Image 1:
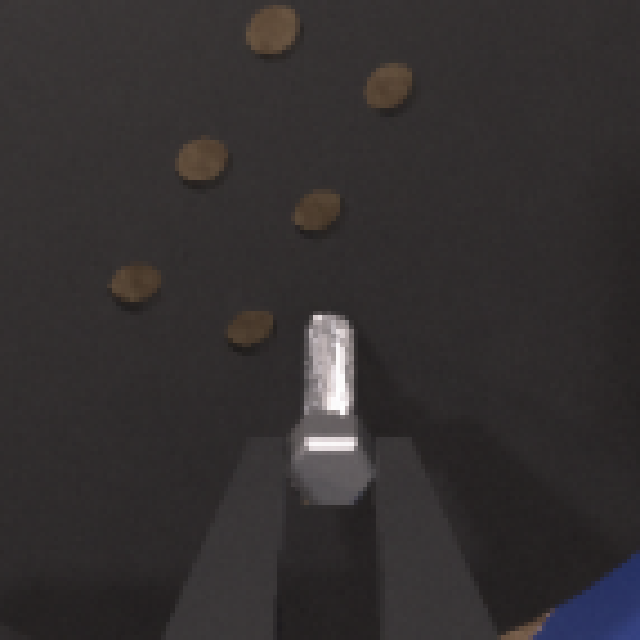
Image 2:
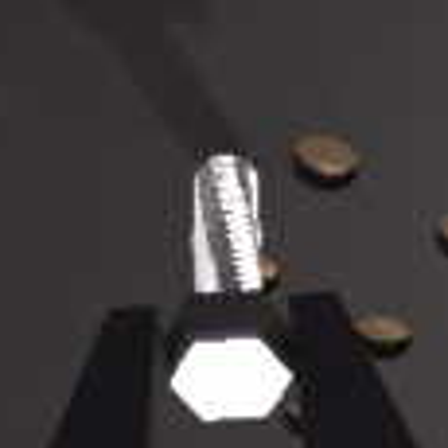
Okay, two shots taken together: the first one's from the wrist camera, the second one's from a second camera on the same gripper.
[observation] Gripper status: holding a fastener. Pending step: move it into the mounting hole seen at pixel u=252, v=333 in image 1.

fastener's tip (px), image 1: x=329, y=332
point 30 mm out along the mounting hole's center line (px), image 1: x=305, y=469
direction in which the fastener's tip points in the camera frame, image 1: [0.00, -0.42, 0.91]
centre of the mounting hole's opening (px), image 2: x=324, y=164
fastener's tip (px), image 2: x=224, y=178
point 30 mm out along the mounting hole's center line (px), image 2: x=265, y=391
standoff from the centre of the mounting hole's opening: 3 mm
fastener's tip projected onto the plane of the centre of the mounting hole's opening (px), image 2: x=231, y=161
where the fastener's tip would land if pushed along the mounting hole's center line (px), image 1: x=324, y=321
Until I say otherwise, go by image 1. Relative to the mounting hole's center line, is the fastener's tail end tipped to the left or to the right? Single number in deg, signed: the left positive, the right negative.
14
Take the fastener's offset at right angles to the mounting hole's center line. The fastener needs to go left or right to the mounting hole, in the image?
Left
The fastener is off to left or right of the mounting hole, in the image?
Right
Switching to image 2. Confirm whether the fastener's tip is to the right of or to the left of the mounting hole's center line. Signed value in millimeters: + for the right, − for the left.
-9
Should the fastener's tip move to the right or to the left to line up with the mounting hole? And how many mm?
right, 9 mm
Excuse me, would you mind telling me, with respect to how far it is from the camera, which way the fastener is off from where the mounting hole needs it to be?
Too far from the camera
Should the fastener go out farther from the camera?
No
